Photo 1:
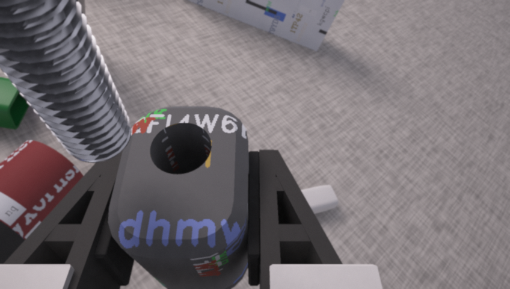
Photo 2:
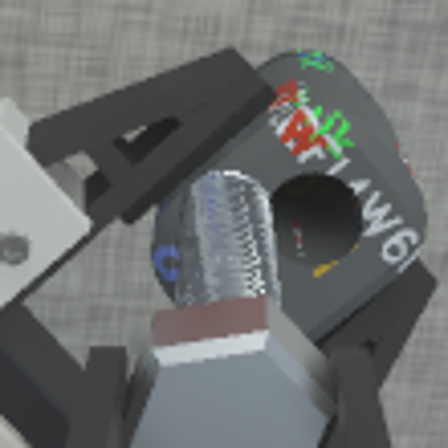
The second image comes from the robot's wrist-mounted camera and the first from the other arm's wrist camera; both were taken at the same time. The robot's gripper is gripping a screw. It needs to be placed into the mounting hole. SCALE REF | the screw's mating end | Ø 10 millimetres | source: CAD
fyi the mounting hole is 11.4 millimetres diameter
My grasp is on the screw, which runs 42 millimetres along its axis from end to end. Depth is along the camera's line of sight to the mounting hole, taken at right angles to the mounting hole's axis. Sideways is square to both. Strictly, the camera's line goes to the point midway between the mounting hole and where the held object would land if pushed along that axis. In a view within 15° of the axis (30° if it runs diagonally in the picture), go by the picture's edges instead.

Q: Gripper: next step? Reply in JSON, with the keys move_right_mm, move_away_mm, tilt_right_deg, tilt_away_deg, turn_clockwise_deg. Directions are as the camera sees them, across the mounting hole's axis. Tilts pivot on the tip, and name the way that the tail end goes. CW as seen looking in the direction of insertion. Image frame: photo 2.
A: {"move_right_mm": 9.6, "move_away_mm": 5.5, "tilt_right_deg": 0, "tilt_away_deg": -6, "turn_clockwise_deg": 0}
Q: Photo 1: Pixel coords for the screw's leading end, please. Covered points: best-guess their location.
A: (99, 135)
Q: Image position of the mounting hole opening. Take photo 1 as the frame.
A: (180, 147)
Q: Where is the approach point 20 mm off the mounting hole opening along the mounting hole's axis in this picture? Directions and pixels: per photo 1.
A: (155, 69)
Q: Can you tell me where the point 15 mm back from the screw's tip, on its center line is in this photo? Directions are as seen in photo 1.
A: (59, 68)
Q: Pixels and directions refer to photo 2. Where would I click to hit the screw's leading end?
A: (226, 211)
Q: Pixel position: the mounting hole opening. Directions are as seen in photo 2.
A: (314, 219)
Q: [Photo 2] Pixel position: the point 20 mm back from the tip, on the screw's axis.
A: (227, 299)
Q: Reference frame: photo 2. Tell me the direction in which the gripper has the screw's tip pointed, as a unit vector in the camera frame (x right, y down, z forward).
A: [0.01, -0.29, 0.96]
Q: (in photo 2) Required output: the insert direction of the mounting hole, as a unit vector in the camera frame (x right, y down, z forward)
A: [0.02, -0.19, 0.98]
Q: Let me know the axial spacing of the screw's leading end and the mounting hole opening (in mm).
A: 11
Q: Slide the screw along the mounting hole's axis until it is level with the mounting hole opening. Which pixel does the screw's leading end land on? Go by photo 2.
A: (226, 181)
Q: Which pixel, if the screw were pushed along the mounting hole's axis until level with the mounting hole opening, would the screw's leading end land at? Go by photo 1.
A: (122, 169)
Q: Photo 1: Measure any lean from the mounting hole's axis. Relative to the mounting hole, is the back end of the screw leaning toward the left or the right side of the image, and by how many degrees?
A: Toward the right side, 2 degrees
